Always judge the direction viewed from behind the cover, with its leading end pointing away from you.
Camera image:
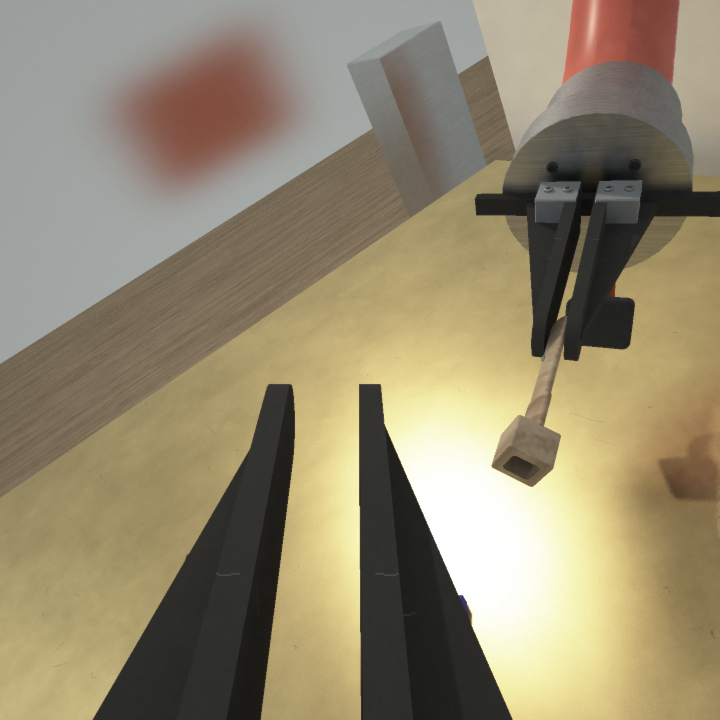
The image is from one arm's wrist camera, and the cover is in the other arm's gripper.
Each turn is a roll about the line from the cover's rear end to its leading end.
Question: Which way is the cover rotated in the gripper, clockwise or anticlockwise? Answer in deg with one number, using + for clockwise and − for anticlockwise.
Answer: -28
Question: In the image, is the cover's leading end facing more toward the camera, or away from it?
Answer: toward
